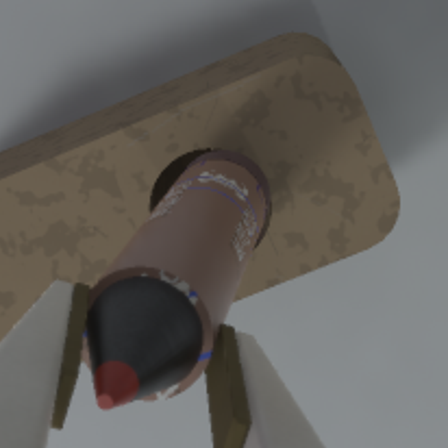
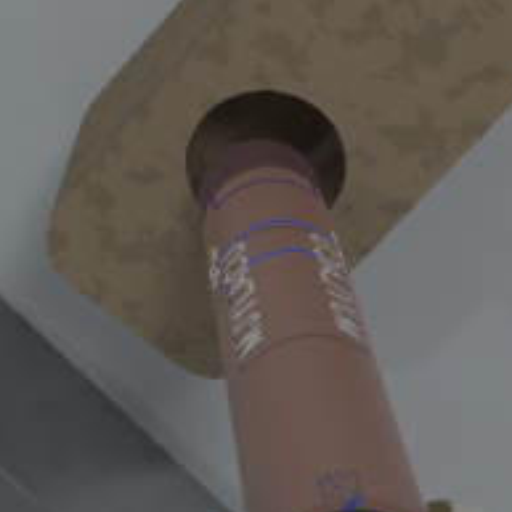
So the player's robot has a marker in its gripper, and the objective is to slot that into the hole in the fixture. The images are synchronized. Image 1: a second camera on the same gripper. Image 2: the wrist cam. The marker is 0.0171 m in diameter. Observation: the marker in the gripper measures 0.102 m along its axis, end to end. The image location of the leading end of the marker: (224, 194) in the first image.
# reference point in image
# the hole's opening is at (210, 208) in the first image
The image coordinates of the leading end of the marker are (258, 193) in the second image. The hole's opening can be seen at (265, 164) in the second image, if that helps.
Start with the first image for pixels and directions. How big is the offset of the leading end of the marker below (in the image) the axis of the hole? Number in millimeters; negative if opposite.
-2.9
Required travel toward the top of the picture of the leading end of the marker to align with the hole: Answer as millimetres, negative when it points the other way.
-2.9
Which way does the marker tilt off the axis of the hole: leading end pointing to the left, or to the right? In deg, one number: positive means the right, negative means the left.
8
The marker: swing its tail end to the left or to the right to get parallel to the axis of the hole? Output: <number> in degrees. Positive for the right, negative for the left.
8
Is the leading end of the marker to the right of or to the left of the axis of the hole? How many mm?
2.6 mm right
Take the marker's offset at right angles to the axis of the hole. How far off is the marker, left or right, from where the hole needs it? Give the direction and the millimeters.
2.6 mm right
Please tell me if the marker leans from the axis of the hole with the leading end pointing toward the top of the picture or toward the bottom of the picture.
Down
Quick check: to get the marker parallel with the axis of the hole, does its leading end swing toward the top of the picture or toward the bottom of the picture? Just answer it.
Up
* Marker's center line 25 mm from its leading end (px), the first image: (206, 227)
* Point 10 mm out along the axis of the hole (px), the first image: (210, 222)
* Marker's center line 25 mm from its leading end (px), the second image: (279, 280)
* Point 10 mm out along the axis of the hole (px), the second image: (263, 198)
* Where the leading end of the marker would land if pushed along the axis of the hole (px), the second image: (258, 188)
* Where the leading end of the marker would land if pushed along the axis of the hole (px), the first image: (224, 193)
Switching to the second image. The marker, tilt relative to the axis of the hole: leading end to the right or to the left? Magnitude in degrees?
8° left
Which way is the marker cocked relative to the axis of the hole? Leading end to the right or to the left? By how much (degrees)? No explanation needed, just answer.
8° left
